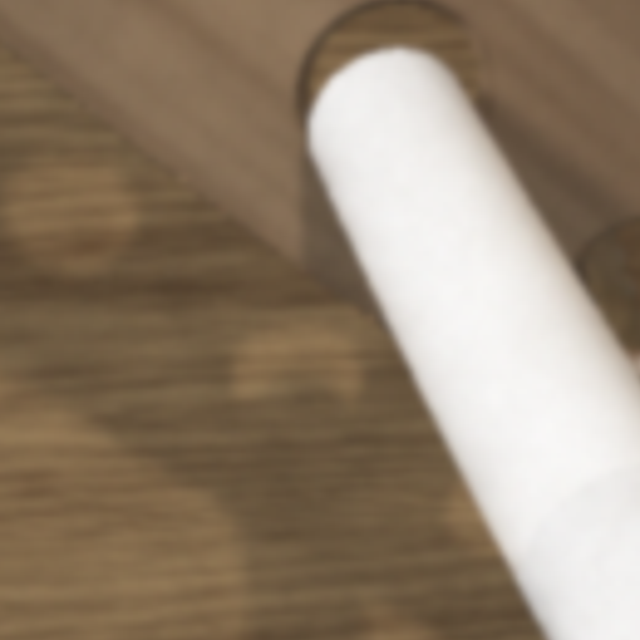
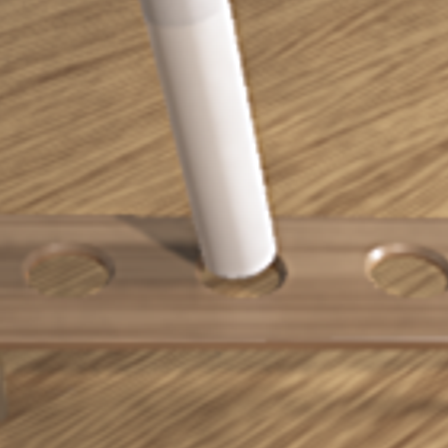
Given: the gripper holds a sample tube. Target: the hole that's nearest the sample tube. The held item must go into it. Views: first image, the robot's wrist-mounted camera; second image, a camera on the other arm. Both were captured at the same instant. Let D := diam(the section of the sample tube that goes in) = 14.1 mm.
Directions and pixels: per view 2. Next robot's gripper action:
Swing the sample tube's rear end 12° to the right and 6° further from the camera, pivoting on its leading end. Move the sample tube 1.9 mm nearer to the camera. Then slide it straight in.
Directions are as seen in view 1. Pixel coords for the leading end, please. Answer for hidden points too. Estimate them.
(384, 117)
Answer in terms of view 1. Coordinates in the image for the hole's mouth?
(396, 92)
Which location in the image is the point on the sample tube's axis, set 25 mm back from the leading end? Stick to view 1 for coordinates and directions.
(469, 279)
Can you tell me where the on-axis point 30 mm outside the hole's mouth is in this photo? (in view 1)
(422, 265)
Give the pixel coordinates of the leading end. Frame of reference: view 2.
(239, 257)
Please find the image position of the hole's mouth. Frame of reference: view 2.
(241, 269)
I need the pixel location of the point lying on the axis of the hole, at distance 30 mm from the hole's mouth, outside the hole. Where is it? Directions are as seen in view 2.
(249, 135)
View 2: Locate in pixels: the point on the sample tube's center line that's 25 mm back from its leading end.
(217, 154)
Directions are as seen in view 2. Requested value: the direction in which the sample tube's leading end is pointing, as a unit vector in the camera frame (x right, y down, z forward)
[0.16, 0.70, 0.70]
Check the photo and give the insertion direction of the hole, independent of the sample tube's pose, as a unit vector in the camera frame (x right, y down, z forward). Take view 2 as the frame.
[-0.06, 0.76, 0.64]
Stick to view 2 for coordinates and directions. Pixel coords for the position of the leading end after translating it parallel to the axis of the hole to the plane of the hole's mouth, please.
(239, 263)
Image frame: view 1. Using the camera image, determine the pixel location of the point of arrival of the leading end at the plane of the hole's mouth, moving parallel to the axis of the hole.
(383, 109)
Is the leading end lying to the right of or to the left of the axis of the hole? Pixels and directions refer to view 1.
Left
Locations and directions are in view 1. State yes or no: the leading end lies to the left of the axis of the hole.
Yes
